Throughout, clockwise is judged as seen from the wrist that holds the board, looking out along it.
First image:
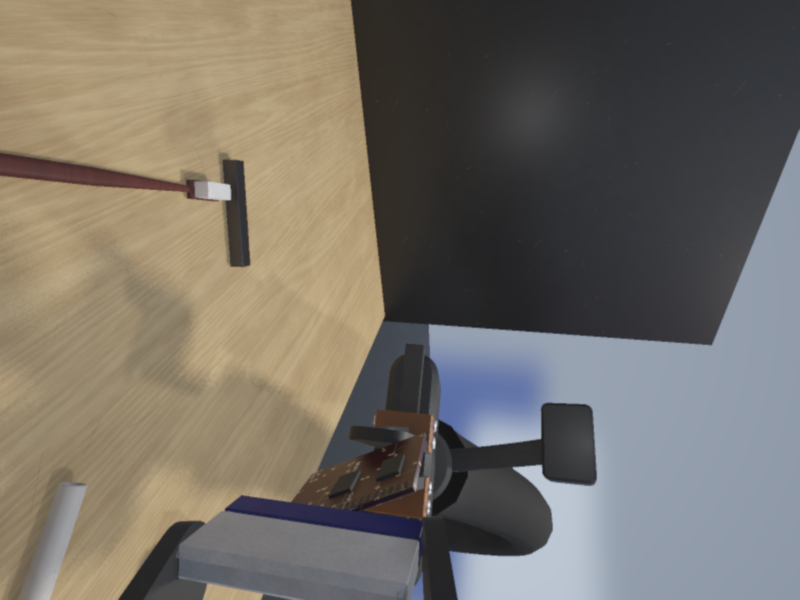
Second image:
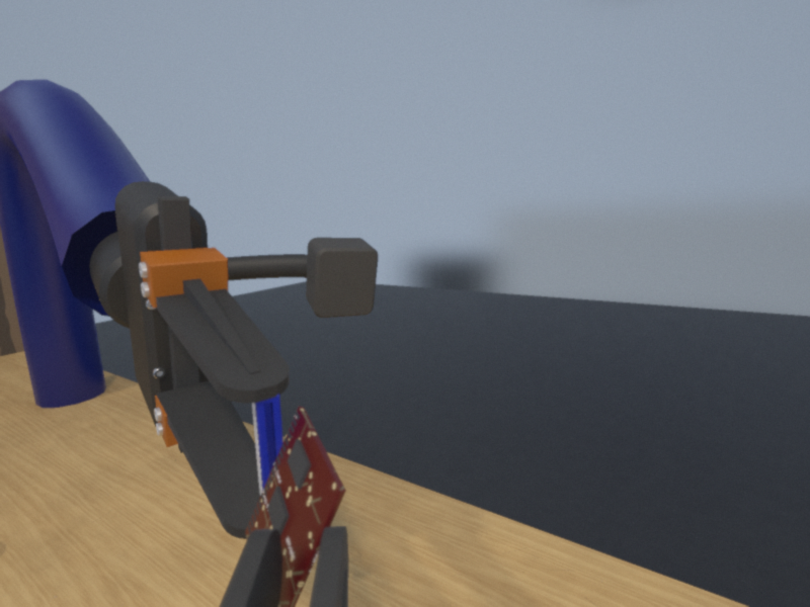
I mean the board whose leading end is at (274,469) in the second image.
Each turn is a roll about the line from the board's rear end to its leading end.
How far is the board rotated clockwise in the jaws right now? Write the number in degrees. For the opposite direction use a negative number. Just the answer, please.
+26.5
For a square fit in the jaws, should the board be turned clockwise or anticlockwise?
anticlockwise
